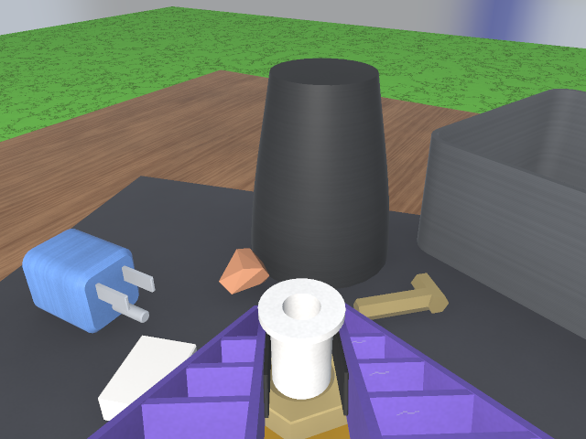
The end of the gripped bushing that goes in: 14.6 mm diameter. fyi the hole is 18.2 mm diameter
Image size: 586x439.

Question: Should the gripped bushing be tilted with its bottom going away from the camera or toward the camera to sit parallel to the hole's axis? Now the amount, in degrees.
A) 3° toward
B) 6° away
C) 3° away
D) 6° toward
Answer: A
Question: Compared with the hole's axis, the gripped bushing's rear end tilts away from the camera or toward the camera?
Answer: Toward
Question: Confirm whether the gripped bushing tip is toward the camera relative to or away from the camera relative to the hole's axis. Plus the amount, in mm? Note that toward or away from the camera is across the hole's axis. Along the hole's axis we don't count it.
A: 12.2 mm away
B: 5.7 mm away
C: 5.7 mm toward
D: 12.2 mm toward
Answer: C
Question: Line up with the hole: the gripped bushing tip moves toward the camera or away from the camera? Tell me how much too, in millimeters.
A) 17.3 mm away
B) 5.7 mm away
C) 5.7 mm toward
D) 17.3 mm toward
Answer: B
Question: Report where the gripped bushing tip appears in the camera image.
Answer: (301, 374)
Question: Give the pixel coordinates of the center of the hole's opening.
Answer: (300, 373)
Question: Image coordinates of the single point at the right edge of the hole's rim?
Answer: (334, 373)
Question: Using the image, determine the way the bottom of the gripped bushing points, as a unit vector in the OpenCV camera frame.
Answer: [0.00, 0.85, 0.53]
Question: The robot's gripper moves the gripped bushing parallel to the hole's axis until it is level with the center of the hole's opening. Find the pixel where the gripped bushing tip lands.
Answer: (301, 390)
